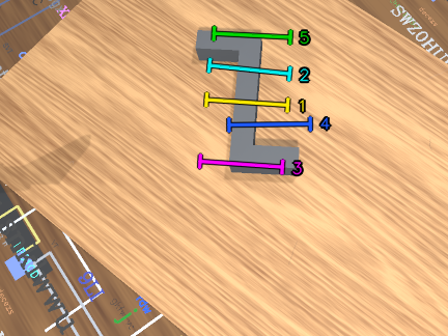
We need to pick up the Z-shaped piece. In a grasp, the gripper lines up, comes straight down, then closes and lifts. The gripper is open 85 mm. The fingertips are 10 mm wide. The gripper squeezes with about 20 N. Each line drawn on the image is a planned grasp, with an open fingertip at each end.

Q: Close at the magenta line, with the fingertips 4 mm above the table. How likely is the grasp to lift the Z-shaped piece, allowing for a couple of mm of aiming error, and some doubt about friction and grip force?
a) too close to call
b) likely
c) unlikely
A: c
